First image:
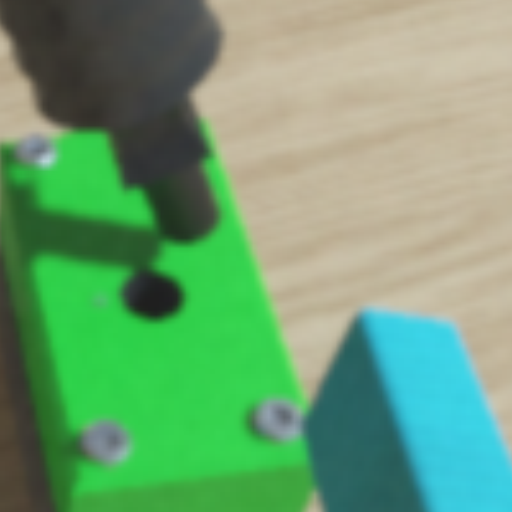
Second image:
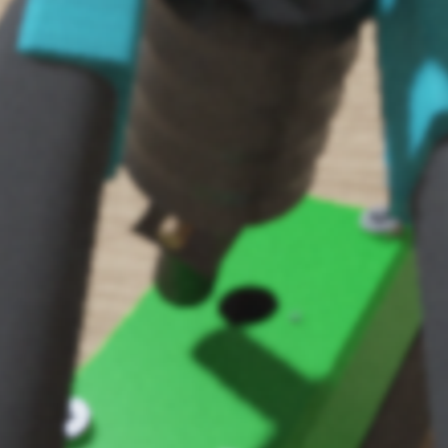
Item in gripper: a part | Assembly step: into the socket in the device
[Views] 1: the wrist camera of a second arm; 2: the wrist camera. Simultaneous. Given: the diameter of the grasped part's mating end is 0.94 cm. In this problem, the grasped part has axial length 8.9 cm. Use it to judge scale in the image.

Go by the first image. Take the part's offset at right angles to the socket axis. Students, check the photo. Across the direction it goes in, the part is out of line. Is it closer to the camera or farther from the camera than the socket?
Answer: Farther
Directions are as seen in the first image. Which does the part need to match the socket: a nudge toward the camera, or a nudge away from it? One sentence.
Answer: It needs a nudge toward the camera.
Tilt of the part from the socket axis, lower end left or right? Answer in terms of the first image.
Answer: Right
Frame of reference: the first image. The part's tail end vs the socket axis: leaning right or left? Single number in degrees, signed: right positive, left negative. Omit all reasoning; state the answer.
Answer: -23
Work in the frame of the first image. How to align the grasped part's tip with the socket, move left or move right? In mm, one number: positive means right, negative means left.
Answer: -4
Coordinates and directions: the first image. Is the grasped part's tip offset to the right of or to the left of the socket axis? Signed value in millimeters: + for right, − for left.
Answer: 4
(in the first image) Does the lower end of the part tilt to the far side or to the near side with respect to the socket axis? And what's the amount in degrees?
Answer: Near side, 1°
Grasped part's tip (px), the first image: [190, 223]
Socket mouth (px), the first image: [152, 295]
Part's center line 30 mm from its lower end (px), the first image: [125, 62]
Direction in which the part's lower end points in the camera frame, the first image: [0.40, 0.61, 0.69]
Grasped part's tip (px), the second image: [184, 282]
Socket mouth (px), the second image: [247, 305]
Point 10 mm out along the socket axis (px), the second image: [242, 249]
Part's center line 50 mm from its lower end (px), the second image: [248, 32]
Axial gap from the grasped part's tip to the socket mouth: 7 mm
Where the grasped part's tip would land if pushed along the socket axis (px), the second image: [189, 322]
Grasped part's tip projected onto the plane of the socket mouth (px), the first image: [184, 256]
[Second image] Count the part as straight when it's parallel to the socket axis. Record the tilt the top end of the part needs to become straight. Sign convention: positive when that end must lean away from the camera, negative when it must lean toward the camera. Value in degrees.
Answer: 19°
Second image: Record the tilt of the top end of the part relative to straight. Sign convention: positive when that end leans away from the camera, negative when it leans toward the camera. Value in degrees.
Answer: -19°
